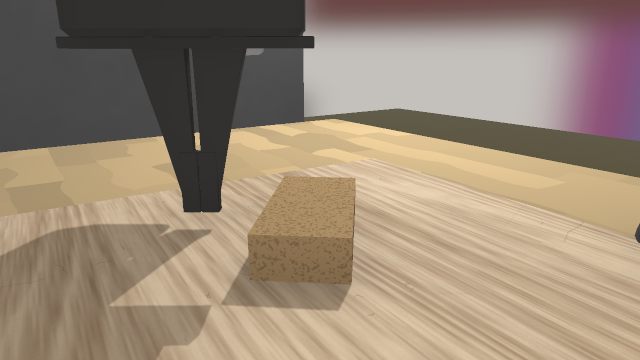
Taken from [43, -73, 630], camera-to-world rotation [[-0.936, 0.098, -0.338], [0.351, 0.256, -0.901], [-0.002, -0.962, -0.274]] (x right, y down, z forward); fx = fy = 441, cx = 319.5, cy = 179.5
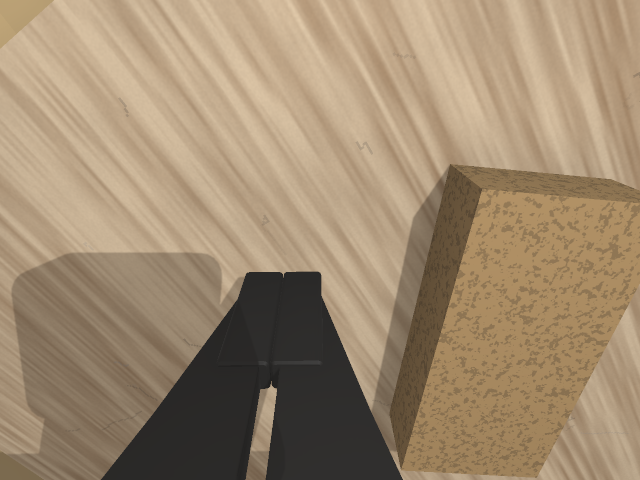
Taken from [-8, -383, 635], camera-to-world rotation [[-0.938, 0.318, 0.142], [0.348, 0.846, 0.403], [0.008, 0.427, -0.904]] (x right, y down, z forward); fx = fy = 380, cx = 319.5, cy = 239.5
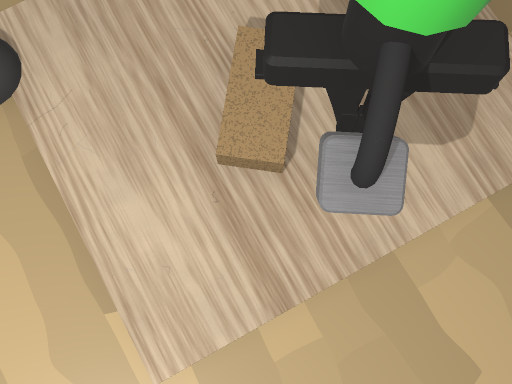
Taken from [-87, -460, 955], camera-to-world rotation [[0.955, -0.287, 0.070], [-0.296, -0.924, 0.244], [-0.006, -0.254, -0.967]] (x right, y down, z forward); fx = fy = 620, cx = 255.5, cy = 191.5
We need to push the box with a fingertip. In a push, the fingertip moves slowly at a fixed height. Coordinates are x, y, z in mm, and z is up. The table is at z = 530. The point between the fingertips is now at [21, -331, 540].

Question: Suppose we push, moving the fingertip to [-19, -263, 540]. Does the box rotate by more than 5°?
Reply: Yes.
